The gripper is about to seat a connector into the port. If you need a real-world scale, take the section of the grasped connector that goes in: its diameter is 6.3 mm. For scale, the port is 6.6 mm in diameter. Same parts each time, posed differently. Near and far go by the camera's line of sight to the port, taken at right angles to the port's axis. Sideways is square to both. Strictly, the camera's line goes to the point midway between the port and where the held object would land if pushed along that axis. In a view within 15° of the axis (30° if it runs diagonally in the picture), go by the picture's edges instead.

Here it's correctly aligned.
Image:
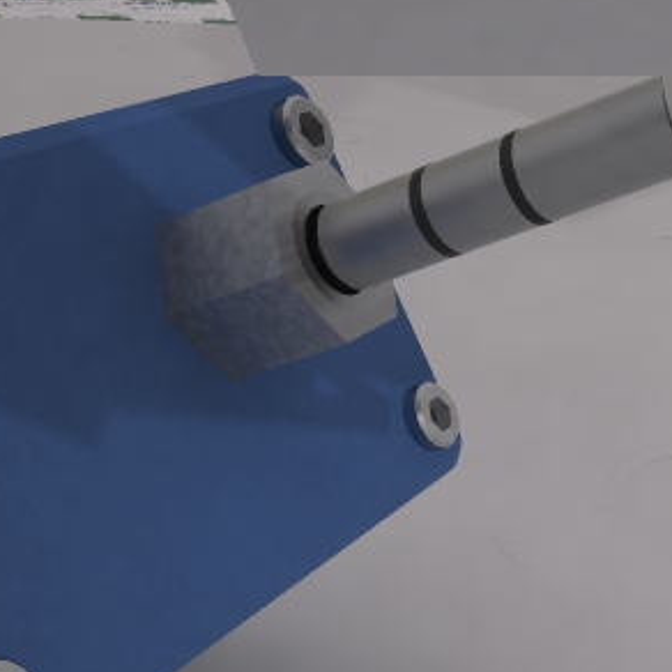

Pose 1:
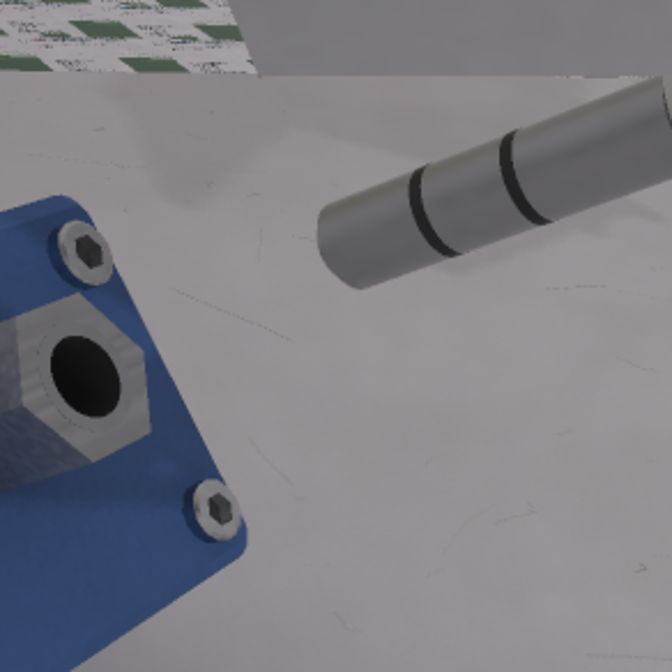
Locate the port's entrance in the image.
[85, 376]

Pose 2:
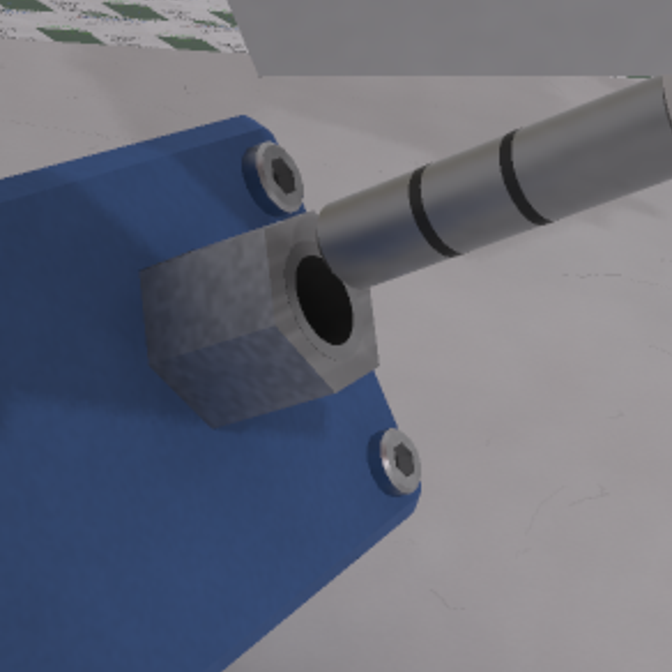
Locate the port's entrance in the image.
[324, 300]

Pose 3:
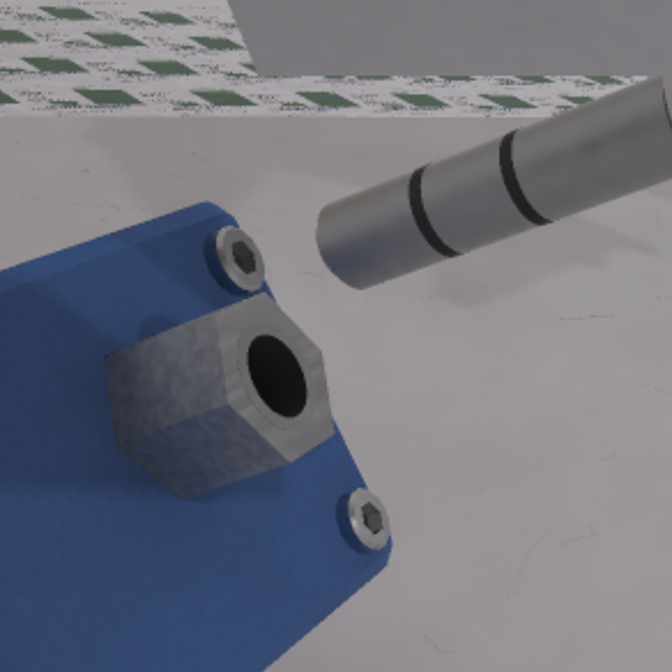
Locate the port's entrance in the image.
[277, 376]
